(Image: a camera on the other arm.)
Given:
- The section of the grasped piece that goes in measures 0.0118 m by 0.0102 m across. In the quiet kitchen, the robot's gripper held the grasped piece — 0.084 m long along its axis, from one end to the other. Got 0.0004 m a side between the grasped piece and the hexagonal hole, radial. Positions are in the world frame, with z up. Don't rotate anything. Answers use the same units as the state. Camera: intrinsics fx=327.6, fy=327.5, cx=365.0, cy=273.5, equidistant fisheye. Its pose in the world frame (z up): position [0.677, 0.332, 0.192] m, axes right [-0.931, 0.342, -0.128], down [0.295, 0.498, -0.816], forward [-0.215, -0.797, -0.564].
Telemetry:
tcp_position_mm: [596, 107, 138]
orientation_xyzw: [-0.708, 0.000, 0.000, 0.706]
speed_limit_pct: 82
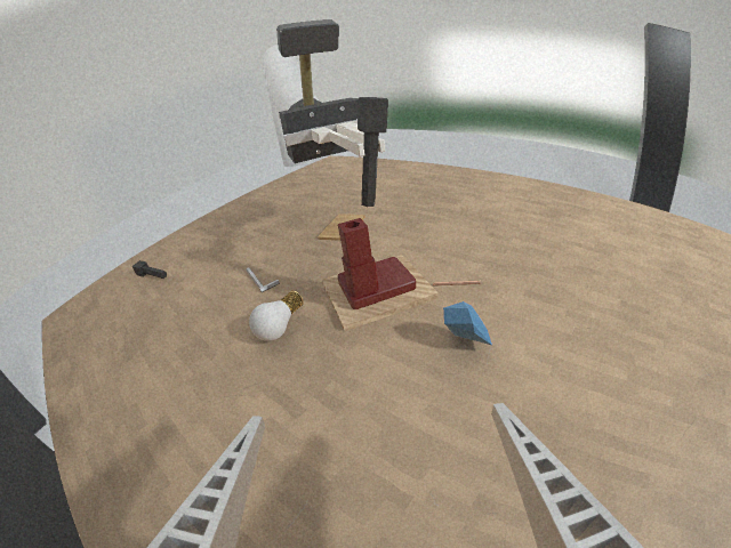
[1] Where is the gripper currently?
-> [596, 107, 138]
